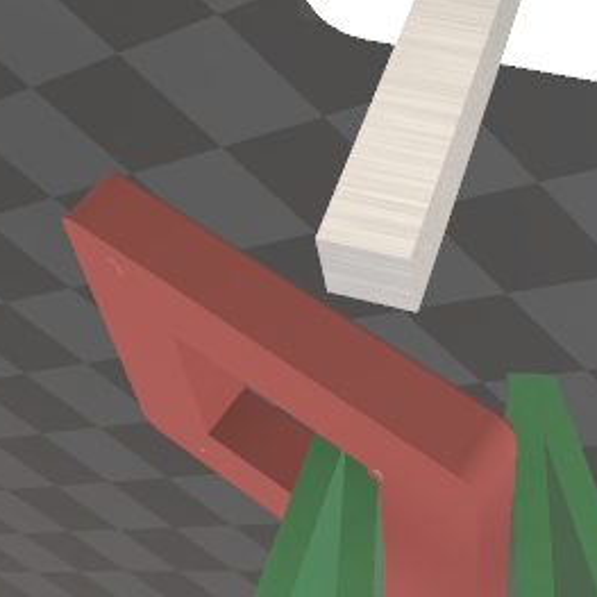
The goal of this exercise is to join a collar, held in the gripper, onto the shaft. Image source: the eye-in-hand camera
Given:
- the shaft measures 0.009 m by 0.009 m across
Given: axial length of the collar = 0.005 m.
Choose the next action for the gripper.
Tilt the collar's rear end 17° right and 6° to the near side, pivoting on its leading end. Roll it 3° counterclockwise, as seen from its rear end. Then push it straight on.
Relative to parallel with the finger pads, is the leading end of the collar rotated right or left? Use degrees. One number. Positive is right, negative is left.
34
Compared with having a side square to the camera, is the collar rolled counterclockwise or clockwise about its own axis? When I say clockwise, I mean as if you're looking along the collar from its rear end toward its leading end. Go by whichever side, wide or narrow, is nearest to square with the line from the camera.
Counterclockwise
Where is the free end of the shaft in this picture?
(367, 276)
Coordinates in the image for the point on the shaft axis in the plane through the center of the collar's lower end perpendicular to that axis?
(320, 402)
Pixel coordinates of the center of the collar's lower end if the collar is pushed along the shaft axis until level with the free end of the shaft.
(365, 270)
